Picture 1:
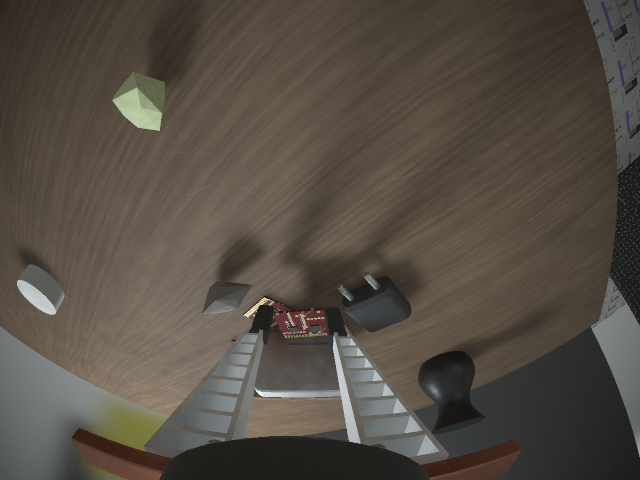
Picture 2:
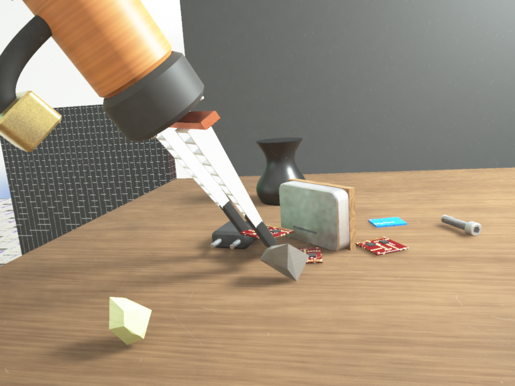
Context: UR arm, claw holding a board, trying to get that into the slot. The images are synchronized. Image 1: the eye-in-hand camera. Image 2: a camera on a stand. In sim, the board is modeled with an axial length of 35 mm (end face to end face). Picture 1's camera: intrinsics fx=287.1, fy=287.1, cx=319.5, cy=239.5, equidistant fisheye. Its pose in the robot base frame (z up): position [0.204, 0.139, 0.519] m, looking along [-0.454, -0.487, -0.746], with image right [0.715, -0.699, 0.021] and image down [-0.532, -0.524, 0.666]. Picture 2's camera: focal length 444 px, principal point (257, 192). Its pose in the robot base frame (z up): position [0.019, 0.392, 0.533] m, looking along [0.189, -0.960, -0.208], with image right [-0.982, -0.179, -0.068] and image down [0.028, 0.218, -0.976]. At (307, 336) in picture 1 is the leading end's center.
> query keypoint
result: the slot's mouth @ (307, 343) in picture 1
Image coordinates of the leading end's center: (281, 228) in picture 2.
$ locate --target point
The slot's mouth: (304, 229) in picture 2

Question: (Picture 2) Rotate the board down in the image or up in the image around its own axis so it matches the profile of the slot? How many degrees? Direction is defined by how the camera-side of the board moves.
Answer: 0°
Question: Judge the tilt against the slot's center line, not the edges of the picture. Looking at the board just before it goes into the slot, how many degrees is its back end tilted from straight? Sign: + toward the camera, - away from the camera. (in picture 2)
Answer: +7°
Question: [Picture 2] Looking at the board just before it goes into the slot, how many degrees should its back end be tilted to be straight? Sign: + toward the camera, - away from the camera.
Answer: -7°
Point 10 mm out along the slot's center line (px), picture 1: (307, 337)
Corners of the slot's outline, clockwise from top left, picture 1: (287, 342), (327, 342), (327, 344), (287, 345)
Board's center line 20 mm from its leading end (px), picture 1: (301, 322)
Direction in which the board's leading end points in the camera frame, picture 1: [0.13, 0.70, 0.70]
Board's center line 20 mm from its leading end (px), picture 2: (265, 232)
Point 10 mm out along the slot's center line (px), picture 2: (296, 232)
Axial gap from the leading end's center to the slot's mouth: 26.6 mm
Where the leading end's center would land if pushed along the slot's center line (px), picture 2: (303, 221)
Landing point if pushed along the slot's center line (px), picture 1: (309, 352)
